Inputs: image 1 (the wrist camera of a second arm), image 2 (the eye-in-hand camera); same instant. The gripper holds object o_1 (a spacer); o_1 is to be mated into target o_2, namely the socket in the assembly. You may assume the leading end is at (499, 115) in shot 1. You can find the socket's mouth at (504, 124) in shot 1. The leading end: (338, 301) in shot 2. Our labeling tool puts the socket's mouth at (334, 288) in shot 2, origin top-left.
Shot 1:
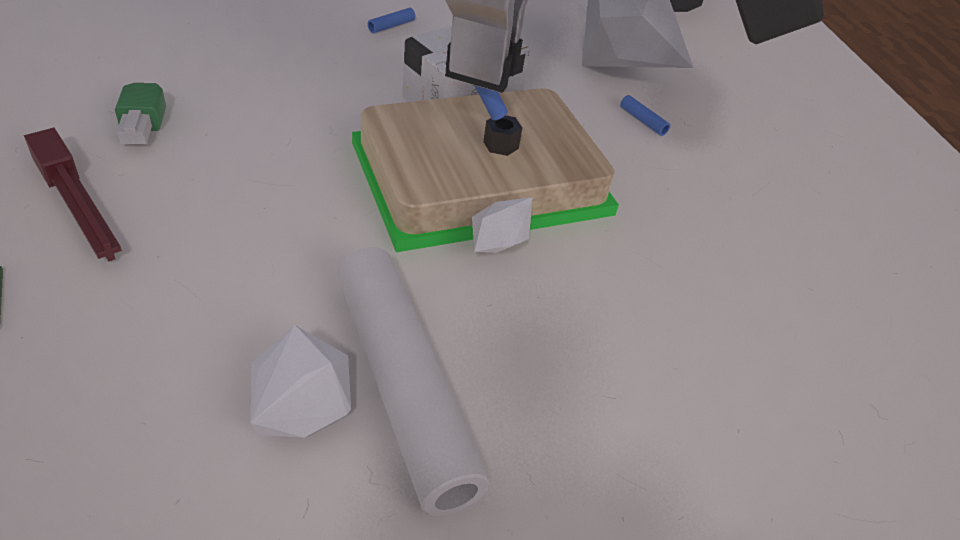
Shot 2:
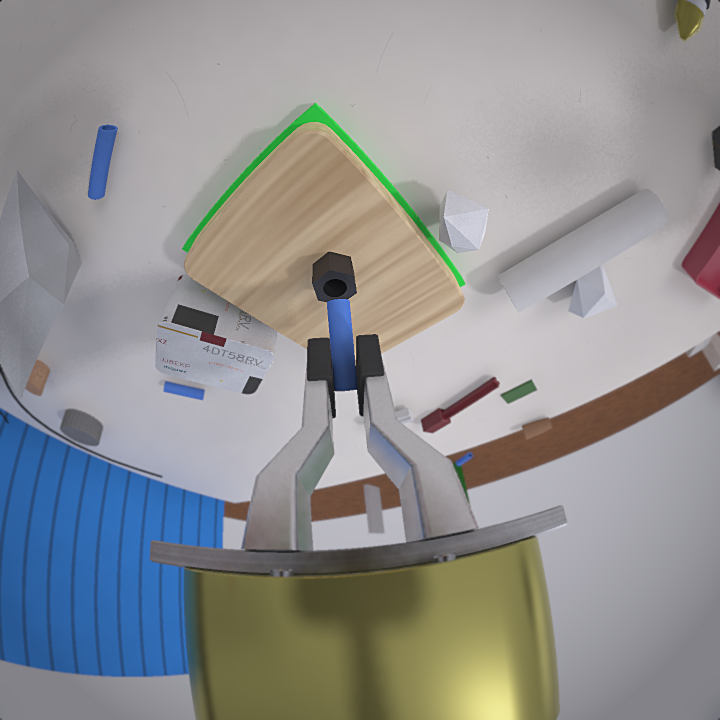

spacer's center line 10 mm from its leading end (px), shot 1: (489, 95)
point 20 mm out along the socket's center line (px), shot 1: (510, 85)
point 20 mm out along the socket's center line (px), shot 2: (337, 329)
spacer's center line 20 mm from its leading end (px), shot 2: (343, 359)
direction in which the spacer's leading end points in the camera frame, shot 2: [-0.09, -0.99, 0.04]
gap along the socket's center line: 4.5 mm
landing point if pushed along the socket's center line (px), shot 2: (337, 293)
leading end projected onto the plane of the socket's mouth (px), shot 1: (498, 123)
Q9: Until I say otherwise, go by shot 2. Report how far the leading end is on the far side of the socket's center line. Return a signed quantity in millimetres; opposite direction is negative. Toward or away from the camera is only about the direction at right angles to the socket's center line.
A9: 2.5
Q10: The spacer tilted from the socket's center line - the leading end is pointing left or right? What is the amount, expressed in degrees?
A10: 1° left
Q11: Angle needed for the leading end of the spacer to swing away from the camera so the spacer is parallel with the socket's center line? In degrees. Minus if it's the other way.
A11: 34
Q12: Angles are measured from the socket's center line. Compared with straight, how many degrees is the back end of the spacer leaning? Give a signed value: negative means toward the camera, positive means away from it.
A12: +34°
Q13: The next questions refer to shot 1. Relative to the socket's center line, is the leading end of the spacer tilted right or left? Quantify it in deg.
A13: 34° right
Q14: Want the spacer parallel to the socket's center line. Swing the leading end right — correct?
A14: no
